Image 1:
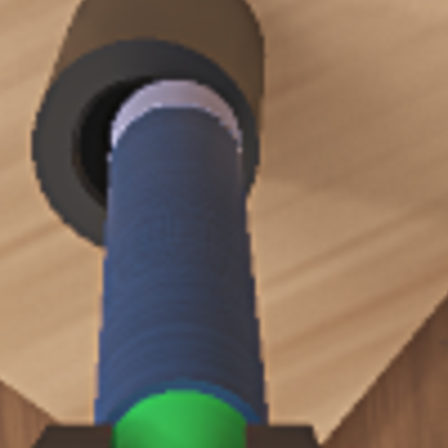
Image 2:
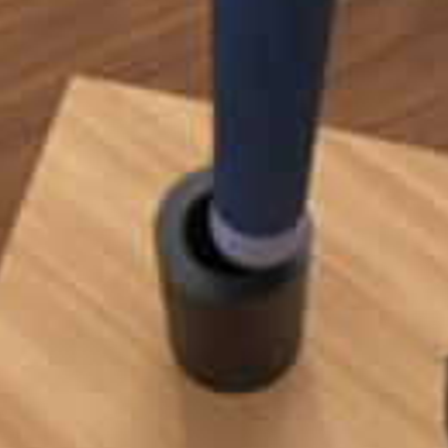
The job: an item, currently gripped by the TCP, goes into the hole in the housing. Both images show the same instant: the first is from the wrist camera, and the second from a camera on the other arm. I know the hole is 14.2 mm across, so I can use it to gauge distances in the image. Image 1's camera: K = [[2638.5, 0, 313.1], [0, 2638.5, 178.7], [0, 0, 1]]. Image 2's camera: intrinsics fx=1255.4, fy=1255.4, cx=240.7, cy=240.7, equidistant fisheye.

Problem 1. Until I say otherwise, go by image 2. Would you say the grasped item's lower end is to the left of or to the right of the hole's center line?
right

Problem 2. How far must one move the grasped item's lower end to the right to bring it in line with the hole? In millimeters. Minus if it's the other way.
-3.7

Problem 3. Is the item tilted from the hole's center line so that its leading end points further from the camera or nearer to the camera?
further

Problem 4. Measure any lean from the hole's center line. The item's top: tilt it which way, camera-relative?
Away from the camera.

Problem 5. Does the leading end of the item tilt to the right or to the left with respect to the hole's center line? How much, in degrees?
1 deg left

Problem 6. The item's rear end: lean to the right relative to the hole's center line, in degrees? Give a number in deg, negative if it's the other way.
1

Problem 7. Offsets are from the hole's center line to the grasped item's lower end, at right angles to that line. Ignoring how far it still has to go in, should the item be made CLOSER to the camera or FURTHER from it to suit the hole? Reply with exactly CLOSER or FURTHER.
FURTHER
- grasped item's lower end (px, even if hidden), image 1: (175, 139)
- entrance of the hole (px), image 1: (145, 149)
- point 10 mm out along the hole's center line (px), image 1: (139, 177)
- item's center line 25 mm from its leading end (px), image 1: (177, 212)
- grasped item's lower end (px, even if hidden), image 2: (257, 227)
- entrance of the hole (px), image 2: (232, 230)
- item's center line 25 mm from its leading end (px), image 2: (263, 145)
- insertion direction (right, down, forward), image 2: [0.01, 0.45, 0.89]
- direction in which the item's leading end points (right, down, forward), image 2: [-0.02, 0.41, 0.91]
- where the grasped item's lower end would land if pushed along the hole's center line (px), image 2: (257, 243)
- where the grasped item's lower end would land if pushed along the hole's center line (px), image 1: (178, 126)

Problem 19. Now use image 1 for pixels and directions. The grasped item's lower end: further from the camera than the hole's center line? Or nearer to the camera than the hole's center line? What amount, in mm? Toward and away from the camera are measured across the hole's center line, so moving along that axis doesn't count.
3.1 mm nearer

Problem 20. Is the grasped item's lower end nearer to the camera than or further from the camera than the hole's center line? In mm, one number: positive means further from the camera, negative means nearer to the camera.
-3.1
